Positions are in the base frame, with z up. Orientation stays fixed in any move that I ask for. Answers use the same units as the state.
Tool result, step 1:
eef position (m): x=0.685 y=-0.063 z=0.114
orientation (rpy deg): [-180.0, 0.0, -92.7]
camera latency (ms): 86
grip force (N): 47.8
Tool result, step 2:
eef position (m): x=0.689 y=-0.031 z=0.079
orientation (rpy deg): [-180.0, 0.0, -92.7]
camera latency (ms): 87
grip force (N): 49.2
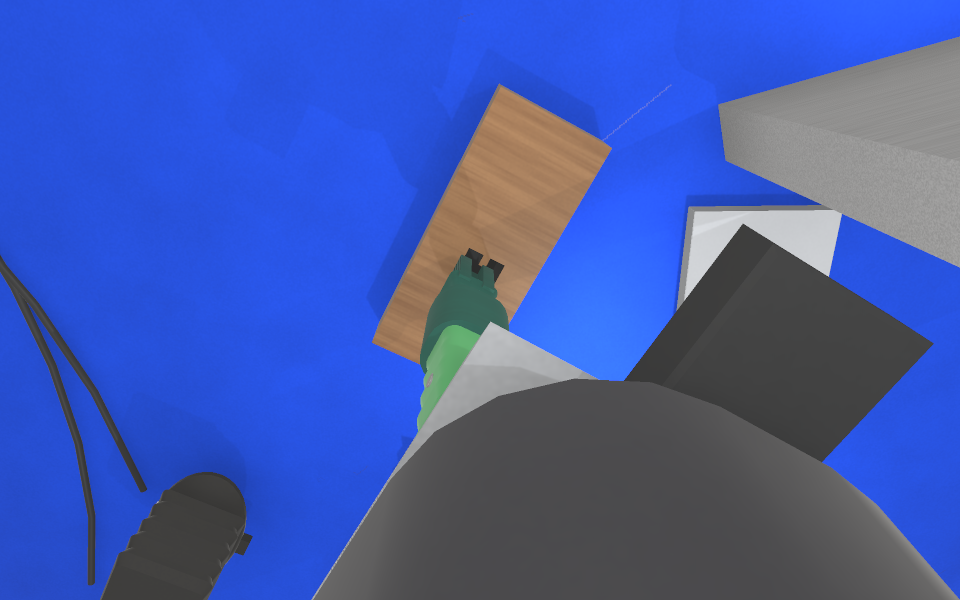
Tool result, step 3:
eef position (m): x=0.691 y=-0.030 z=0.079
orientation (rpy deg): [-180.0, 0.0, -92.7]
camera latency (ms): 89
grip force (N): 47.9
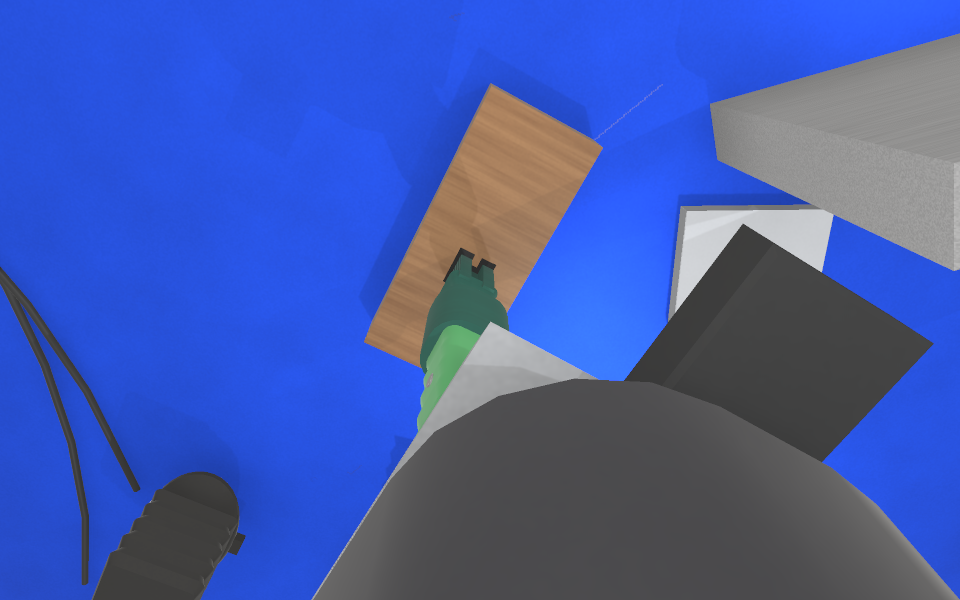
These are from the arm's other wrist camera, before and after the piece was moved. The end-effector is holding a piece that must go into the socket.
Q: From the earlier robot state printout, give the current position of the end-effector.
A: x=0.691 y=-0.030 z=0.079

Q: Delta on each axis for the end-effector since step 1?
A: x=0.006 y=0.033 z=-0.035
